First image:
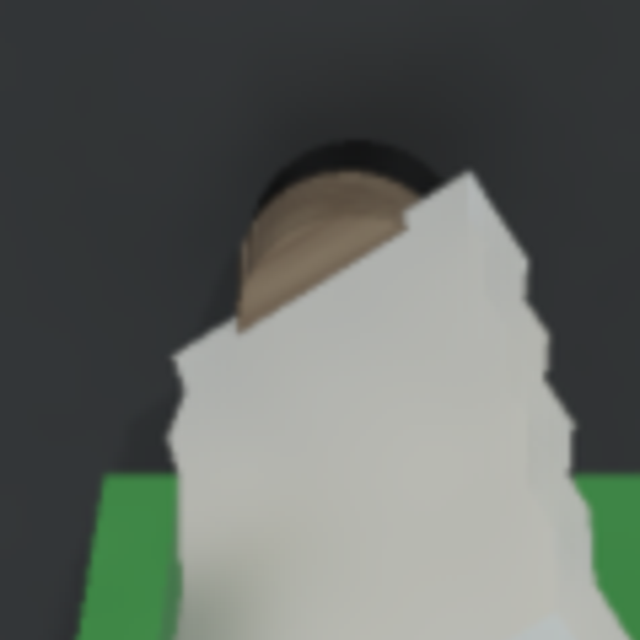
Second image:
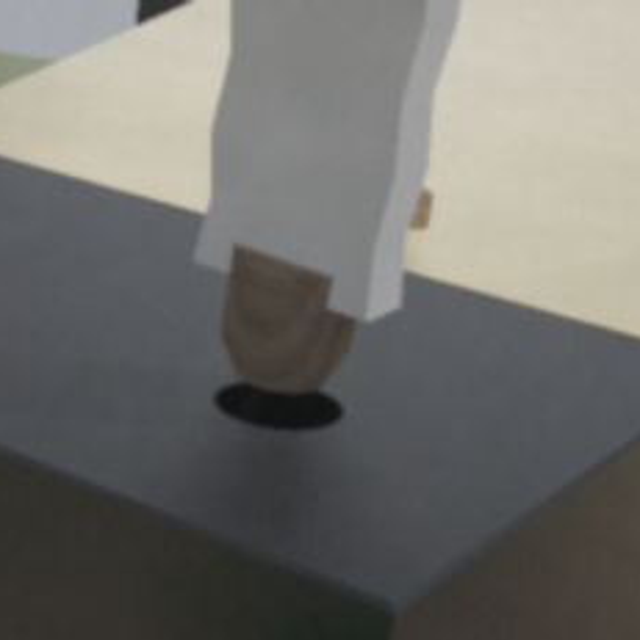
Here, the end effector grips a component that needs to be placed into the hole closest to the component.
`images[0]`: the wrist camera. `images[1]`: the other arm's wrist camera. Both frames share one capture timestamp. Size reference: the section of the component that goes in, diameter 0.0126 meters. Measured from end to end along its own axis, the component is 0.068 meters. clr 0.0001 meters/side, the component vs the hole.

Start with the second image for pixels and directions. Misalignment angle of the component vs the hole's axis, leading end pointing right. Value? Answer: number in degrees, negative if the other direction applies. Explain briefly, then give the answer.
Leading end at [279, 373]
30 mm back along its center line: [332, 58]
If it were straight, that would be at [322, 55]
The difference has a component of 11.1 px right
At about 11.38 px/mm, that's 11.1 / 11.38 = 1.0 mm
Its tail end leans asin(1.0 / 30) = 2° that way, so its leading end points left
Answer: -2
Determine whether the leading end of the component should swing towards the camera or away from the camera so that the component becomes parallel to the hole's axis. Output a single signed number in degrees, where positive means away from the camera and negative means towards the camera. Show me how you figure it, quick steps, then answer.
If it were straight, the component would be seen about 69° from end-on
It's seen about 68° from end-on
Its tail end leans 69 - 68 = 1° towards the camera, so its leading end points away from the camera
Answer: -1
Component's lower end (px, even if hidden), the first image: [345, 259]
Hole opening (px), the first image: [357, 244]
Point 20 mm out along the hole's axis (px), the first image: [355, 359]
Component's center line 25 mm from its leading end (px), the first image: [359, 405]
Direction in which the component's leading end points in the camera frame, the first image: [-0.04, -0.34, 0.94]
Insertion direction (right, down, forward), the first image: [0.00, -0.36, 0.93]
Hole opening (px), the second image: [278, 404]
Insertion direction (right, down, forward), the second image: [-0.07, 0.85, 0.52]
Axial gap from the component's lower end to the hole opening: 3.0 mm
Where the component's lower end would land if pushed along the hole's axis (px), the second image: [276, 402]
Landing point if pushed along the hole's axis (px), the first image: [346, 243]
